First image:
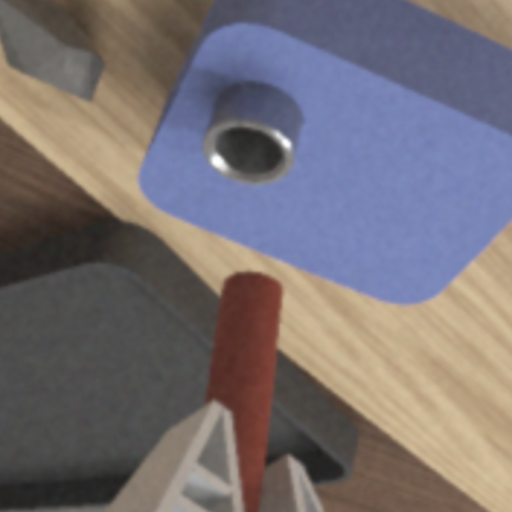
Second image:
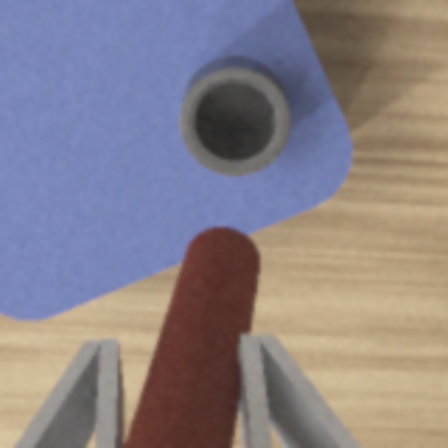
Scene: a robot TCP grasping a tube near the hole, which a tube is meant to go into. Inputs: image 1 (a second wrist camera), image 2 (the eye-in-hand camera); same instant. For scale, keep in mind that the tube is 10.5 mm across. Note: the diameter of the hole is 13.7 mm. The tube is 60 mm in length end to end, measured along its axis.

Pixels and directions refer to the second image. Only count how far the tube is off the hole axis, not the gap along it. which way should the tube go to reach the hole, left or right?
right
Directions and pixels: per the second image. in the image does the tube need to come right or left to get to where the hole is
right
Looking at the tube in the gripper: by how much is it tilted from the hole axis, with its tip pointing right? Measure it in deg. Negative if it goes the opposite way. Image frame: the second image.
5
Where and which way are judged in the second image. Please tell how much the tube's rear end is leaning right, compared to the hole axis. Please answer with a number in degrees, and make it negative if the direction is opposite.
-5
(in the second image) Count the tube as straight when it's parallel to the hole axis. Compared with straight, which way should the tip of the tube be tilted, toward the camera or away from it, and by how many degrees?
Away from the camera, 3°
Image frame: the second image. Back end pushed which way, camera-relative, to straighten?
Toward the camera.
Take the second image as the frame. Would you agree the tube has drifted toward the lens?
No
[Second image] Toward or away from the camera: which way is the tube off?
Away from the camera
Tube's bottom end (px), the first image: (252, 288)
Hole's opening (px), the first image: (247, 154)
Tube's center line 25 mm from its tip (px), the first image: (236, 416)
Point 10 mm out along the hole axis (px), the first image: (236, 191)
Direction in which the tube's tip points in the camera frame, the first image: [0.12, -0.70, 0.70]
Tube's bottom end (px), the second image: (222, 261)
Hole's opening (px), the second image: (235, 123)
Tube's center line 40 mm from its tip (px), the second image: (183, 428)
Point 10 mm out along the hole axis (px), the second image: (235, 139)
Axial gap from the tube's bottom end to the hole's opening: 36.1 mm
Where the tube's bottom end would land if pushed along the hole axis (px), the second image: (223, 181)
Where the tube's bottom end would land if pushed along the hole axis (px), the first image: (290, 141)
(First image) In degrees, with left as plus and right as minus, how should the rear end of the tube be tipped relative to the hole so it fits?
+6°
